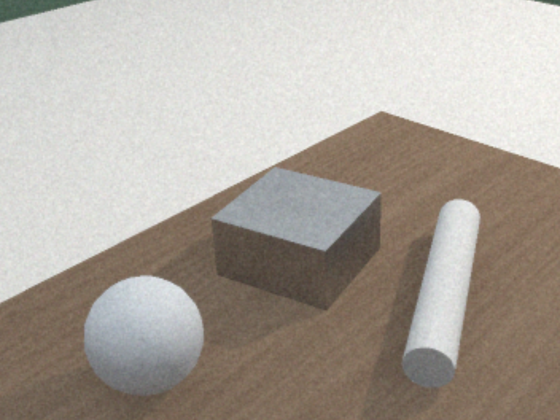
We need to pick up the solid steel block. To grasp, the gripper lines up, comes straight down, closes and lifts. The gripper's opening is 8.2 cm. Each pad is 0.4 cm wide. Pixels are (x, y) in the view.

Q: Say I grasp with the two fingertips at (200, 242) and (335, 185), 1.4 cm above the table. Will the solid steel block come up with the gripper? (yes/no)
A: no
